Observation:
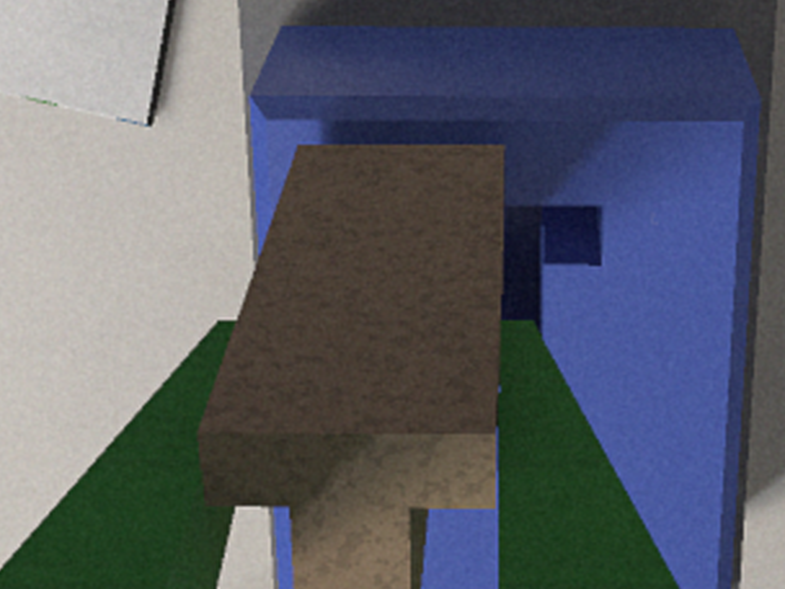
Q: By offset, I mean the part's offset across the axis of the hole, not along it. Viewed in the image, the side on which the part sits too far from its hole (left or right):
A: Left
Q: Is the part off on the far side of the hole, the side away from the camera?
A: No
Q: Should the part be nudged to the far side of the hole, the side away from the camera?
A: Yes
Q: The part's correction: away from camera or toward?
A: Away from the camera.
